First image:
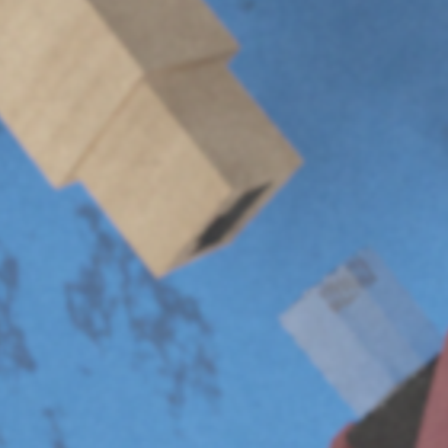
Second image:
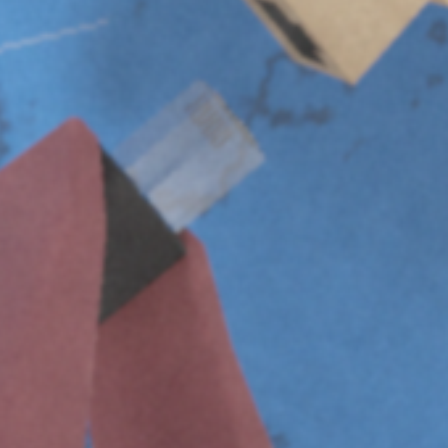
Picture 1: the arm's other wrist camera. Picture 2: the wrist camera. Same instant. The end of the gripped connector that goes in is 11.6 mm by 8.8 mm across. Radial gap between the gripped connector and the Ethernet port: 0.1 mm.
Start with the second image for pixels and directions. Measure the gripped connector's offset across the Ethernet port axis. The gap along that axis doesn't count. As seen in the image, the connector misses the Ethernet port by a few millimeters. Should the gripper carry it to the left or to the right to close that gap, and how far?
To the left, 2.3 mm

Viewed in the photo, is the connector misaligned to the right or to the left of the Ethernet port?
Right

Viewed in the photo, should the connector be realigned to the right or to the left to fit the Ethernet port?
Left

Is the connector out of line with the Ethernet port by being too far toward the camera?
No

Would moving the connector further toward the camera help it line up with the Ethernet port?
Yes

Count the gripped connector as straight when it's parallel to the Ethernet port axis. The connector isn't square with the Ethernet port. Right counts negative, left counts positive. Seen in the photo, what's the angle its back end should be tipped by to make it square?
-6°

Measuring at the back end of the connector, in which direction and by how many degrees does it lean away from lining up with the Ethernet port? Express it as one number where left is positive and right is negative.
+6°

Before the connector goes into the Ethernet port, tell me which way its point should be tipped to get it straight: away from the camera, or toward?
Away

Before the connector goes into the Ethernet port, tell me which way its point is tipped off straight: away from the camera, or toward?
Toward

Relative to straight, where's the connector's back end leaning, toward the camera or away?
It's leaning away from the camera.
